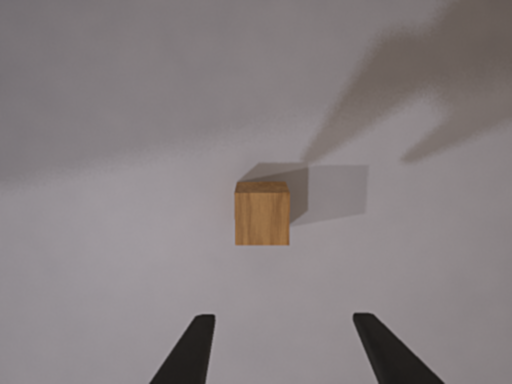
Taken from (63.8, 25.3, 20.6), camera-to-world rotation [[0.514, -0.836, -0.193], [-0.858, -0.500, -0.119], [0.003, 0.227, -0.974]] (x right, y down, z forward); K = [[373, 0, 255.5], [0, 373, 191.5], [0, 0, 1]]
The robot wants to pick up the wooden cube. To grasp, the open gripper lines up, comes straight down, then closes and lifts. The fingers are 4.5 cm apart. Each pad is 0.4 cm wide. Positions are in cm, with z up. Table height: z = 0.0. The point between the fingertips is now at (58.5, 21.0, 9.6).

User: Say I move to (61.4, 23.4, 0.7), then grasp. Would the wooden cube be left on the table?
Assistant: Yes.

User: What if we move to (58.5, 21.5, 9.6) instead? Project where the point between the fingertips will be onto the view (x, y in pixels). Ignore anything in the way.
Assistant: (270, 310)

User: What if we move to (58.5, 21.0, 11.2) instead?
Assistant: (288, 348)

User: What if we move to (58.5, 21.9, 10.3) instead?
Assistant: (259, 316)

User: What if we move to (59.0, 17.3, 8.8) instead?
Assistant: (377, 341)

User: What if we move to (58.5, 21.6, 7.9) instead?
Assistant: (266, 285)

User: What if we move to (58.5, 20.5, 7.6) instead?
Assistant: (291, 294)

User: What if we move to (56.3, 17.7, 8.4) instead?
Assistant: (323, 383)
